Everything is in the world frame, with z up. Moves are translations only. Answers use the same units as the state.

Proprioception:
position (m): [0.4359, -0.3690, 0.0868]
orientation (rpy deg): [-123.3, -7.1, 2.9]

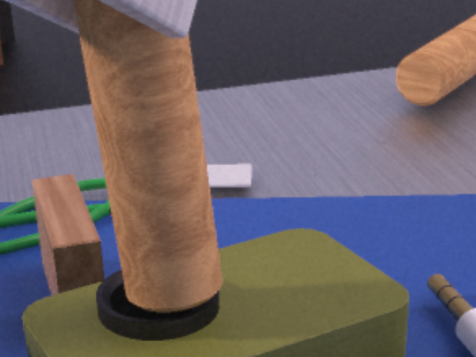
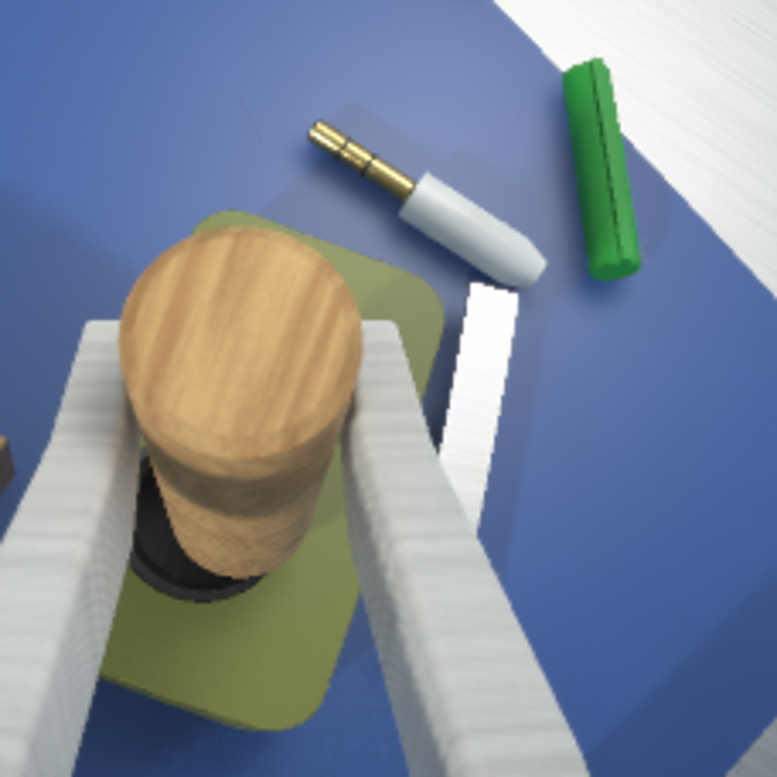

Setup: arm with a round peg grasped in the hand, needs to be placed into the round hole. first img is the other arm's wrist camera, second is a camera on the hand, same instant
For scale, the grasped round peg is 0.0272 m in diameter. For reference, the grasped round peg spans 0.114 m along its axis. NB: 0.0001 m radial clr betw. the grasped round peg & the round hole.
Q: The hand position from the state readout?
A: [0.4359, -0.3690, 0.0868]
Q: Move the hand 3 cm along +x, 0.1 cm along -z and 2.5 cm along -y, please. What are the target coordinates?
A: [0.4659, -0.3940, 0.0858]
